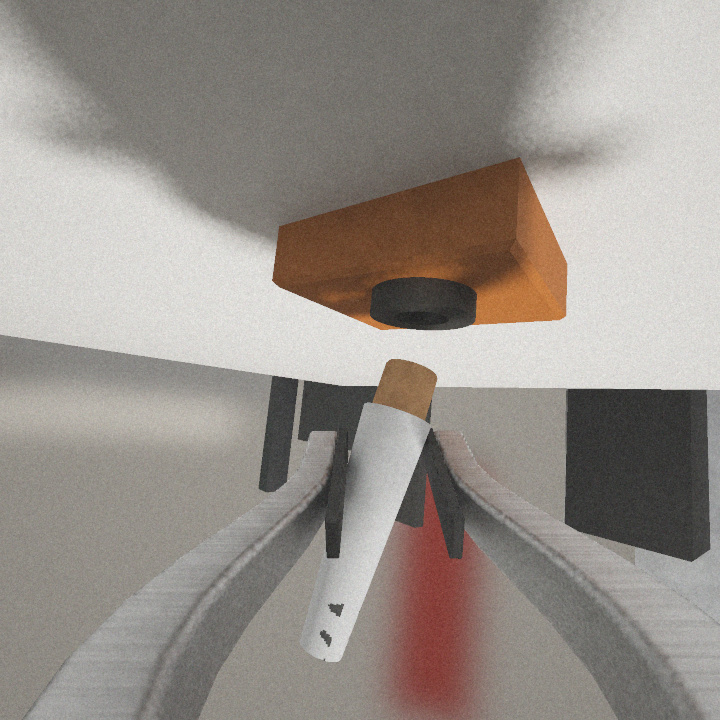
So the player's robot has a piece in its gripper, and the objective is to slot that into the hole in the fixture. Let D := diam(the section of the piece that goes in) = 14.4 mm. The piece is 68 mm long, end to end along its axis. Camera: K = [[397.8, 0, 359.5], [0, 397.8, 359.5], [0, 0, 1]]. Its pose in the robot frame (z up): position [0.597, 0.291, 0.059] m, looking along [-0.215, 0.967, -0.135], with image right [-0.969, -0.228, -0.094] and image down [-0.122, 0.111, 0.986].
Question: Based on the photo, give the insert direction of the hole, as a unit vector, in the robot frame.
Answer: [0.00, 0.00, -1.00]
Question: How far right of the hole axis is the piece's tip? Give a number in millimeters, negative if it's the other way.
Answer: -1.5
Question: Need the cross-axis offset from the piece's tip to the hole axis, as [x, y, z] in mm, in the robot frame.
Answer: [-1.2, -1.0, 0.0]
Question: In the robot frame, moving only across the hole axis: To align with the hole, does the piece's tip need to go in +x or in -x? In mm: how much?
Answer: -x, 1.2 mm
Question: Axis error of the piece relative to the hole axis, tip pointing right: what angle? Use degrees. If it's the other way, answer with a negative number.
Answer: 13
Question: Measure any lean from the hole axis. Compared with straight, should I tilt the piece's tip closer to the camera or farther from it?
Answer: Closer to the camera.
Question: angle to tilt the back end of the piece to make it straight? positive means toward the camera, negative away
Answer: -10°
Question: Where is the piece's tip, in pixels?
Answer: [412, 369]
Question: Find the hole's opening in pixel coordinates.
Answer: [421, 318]
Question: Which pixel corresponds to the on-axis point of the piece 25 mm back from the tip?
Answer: [382, 460]
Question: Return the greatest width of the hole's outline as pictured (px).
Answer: 54 px
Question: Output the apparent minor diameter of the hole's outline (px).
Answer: 13 px
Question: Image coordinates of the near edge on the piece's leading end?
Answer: [413, 362]
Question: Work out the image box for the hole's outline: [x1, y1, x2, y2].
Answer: [394, 311, 448, 325]
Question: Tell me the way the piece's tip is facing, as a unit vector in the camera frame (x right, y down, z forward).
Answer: [0.33, -0.90, 0.27]
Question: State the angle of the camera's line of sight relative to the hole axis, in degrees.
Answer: 76°
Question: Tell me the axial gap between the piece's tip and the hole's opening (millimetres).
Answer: 14.1 mm
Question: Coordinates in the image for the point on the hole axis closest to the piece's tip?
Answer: [417, 369]
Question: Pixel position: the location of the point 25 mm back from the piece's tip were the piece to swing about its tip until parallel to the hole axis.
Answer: [404, 464]
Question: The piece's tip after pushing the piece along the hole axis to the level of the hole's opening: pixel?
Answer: [415, 318]
